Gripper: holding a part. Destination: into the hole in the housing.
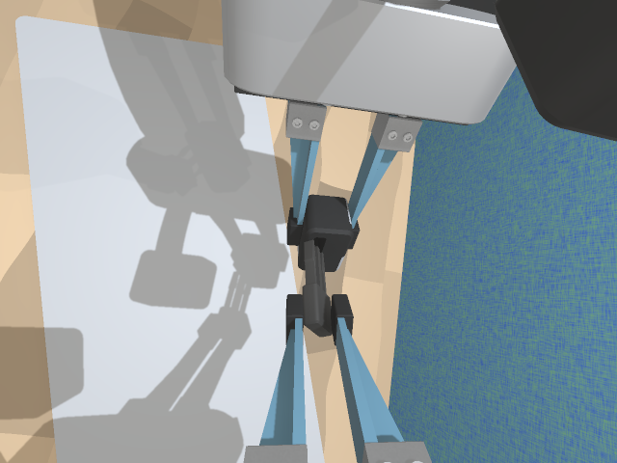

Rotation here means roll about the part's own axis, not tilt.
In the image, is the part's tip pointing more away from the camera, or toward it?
away
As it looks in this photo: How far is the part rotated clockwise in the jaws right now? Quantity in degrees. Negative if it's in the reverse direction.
-25
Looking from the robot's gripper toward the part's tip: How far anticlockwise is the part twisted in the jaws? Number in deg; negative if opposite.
25
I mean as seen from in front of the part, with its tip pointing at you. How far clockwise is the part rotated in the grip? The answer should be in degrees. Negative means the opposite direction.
25
